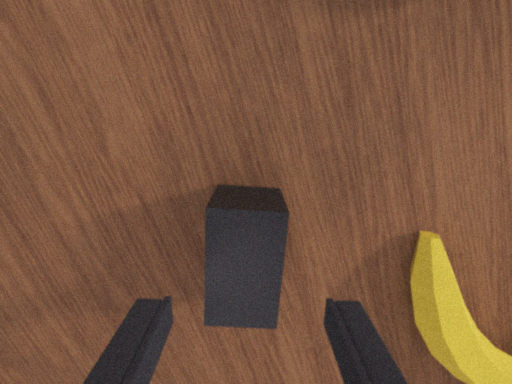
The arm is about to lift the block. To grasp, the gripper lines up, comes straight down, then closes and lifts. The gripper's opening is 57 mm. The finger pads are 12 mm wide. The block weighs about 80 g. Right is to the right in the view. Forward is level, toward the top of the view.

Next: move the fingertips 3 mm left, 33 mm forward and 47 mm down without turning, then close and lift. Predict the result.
It's held firmly, and lifts cleanly.
